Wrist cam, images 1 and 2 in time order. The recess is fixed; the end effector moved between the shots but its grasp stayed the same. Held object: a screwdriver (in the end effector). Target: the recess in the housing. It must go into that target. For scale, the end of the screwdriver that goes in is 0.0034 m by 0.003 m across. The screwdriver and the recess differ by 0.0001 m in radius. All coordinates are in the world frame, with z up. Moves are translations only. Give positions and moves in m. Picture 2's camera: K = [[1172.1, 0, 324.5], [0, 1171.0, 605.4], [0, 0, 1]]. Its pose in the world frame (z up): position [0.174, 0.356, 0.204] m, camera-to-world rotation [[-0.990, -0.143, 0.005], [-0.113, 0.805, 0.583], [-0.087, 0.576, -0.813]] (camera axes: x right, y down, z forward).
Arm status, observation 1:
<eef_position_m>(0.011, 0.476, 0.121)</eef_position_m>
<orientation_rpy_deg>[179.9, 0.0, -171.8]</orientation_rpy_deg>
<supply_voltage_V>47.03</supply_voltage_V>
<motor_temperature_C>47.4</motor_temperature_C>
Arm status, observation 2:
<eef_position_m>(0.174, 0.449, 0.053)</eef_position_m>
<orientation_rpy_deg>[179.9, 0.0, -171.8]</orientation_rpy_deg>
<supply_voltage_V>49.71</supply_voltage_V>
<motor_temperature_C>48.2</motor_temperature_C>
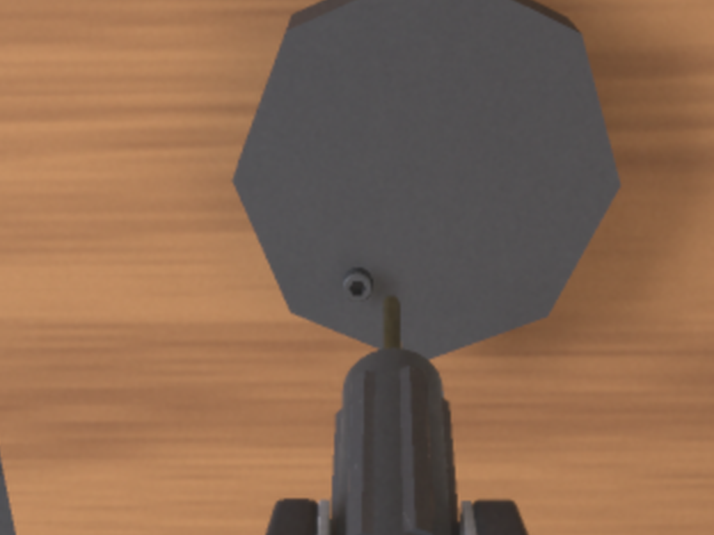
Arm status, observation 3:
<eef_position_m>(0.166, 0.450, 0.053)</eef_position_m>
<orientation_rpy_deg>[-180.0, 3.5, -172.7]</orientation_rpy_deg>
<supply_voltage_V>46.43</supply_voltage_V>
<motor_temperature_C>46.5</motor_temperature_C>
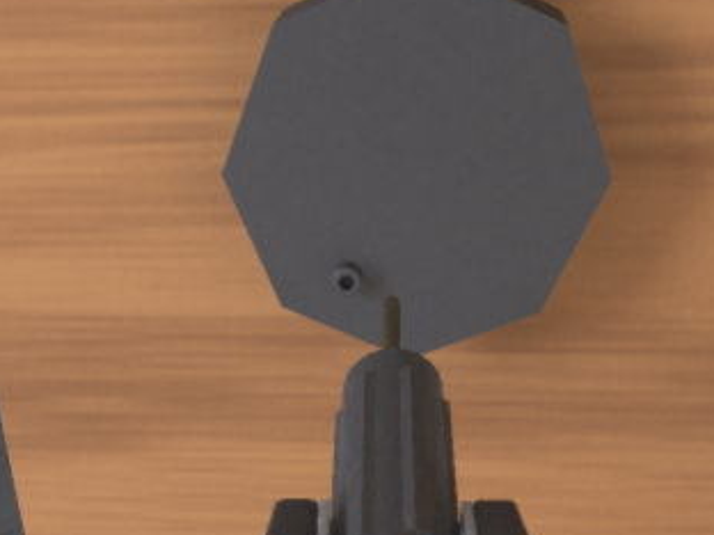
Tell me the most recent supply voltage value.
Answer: 46.43 V
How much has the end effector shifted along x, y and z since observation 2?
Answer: (-0.008, 0.001, 0.000)
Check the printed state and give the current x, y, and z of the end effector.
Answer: (0.166, 0.450, 0.053)
